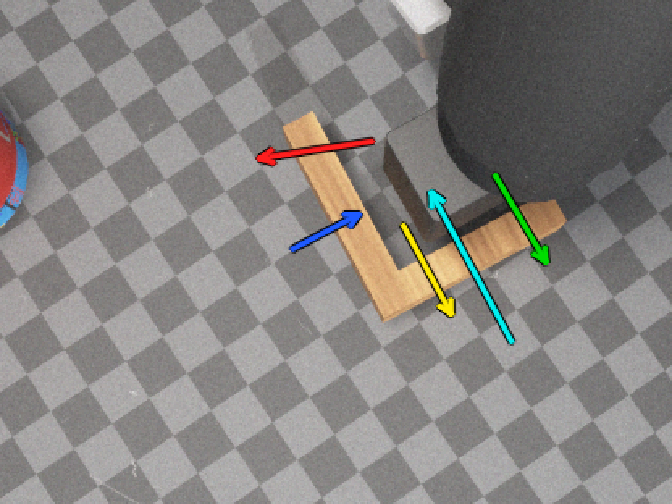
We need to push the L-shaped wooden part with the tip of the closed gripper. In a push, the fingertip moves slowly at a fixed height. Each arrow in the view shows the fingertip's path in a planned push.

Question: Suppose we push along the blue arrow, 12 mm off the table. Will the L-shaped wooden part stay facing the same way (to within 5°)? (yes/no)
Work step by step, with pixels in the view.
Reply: The push goes from (292, 249) to (358, 214).
In the view, it goes mostly right.
The center of mass is at (406, 232).
The push's line passes above the center of mass.
Pushing right, above the center of mass, turns it clockwise.
Answer: no
